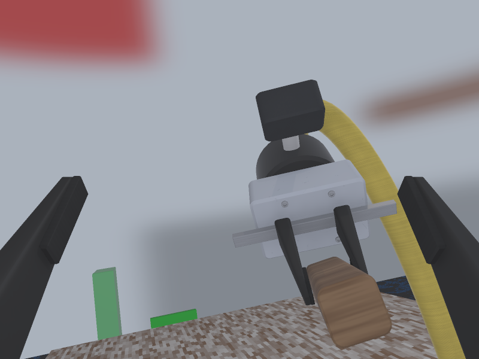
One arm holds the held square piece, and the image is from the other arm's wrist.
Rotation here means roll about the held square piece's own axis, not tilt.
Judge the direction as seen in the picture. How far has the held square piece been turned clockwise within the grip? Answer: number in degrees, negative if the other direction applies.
-7.1

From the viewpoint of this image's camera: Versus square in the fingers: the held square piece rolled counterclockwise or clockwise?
Counterclockwise

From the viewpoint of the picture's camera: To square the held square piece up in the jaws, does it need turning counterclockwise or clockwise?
Clockwise
